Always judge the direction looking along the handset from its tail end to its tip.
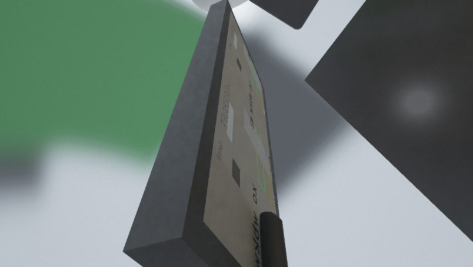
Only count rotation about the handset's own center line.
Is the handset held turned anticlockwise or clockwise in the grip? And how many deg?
22° anticlockwise

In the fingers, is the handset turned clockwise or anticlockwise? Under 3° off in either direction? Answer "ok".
Anticlockwise
